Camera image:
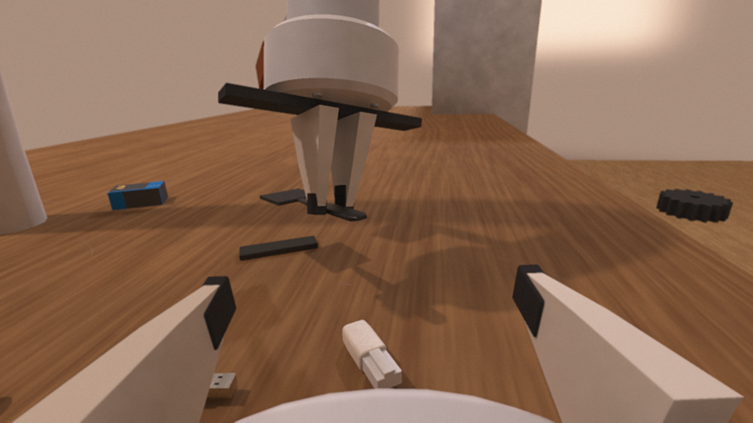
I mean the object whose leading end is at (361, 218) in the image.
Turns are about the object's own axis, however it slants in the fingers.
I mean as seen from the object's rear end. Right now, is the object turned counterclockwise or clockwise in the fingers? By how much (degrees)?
11.6 degrees clockwise
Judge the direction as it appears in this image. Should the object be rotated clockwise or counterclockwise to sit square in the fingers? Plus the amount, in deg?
11.6 degrees clockwise
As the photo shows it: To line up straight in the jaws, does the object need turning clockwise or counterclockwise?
clockwise
